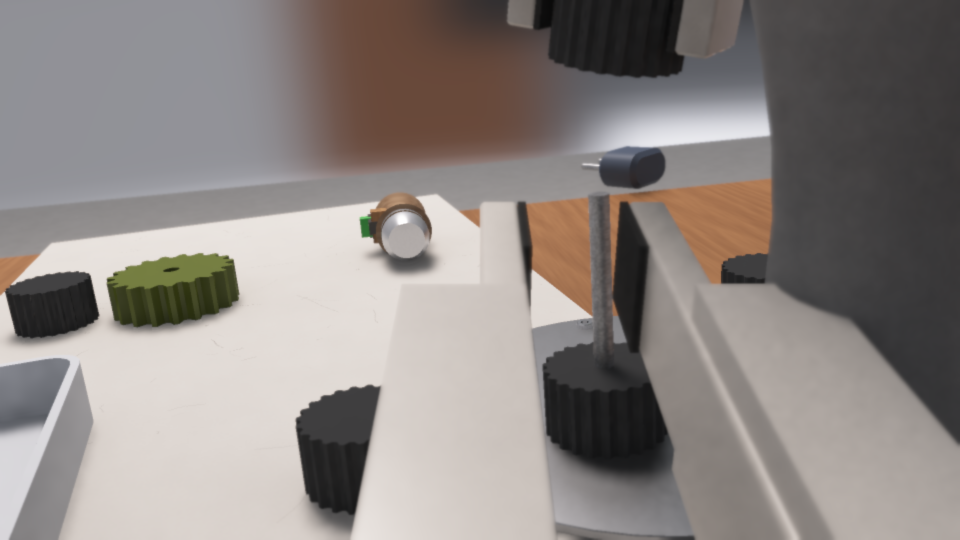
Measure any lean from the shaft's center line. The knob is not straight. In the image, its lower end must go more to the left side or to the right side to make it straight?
right
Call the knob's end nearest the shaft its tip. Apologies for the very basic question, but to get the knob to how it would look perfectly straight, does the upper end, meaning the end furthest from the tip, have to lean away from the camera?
Yes
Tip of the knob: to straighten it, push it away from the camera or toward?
Toward
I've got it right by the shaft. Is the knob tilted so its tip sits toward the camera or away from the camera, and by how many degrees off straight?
Tip away from the camera, 7.9°
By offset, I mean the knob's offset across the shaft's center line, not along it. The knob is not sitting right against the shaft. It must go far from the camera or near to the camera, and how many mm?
Near to the camera, by 7.3 mm.
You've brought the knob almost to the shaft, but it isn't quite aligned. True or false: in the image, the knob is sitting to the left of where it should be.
False
